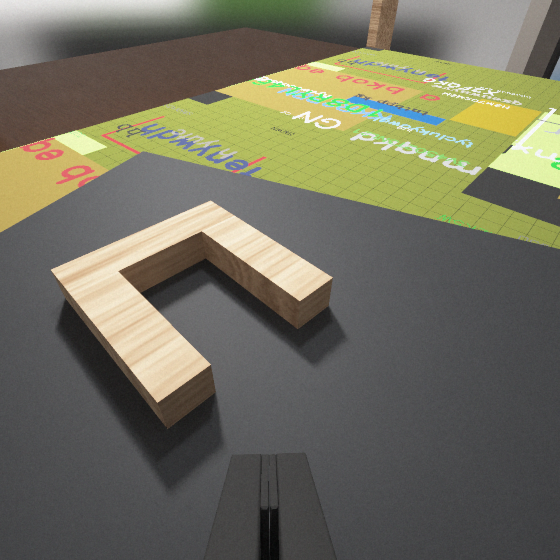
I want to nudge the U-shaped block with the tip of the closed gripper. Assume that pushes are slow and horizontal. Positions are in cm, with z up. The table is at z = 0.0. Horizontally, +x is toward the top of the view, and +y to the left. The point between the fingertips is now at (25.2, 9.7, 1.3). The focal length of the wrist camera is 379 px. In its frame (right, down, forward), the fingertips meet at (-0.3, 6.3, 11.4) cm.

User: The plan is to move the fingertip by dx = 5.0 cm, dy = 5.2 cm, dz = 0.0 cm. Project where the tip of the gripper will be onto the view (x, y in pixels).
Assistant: (141, 352)

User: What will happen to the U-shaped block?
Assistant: It slides, and turns clockwise by about 20° (seen from above).

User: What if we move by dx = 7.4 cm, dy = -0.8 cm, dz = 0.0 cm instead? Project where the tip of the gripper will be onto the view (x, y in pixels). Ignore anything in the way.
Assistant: (290, 308)

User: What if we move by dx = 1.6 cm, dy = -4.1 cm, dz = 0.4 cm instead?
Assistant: (396, 432)
